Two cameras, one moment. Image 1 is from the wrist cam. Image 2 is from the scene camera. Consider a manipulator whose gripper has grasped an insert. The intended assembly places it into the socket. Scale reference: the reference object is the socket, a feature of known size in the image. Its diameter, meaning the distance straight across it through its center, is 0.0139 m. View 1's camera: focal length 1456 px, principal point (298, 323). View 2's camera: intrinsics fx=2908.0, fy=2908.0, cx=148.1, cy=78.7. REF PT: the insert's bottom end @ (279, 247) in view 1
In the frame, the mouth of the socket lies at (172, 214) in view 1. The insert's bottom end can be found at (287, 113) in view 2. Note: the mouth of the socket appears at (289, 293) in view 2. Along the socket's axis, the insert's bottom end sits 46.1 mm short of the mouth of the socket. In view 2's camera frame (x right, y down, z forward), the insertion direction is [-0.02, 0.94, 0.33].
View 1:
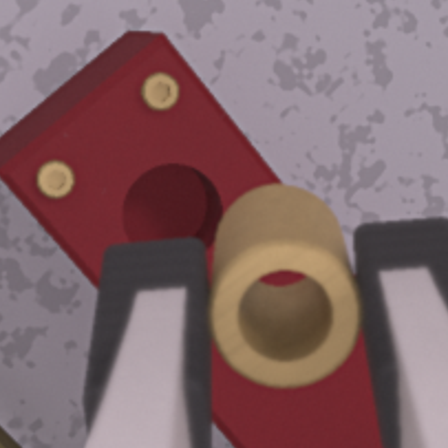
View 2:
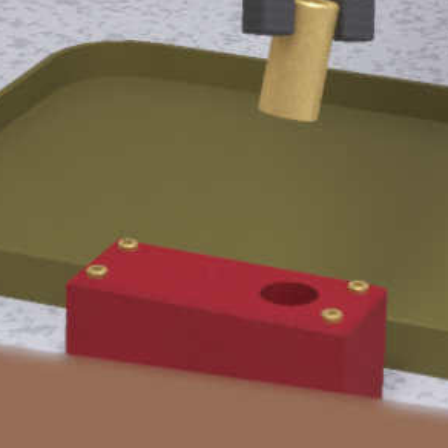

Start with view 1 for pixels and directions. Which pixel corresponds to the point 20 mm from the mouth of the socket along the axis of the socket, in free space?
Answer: (201, 235)
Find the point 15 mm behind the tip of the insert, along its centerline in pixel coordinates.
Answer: (282, 283)
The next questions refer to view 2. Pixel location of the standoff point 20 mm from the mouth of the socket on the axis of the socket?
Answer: (291, 214)
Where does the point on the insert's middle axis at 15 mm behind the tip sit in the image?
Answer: (300, 49)
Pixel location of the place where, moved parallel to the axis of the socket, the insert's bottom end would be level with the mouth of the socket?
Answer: (281, 299)
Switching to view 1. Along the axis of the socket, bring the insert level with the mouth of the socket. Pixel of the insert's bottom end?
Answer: (197, 197)
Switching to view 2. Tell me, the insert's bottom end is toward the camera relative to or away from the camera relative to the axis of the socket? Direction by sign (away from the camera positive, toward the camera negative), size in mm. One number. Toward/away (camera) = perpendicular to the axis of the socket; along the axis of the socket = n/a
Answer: -4
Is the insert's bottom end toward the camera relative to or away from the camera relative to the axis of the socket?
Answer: toward
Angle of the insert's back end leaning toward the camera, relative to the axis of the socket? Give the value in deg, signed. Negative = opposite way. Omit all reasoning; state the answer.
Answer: -11
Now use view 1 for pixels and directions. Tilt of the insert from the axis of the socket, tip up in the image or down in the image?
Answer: up
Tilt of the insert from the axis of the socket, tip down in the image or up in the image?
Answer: up
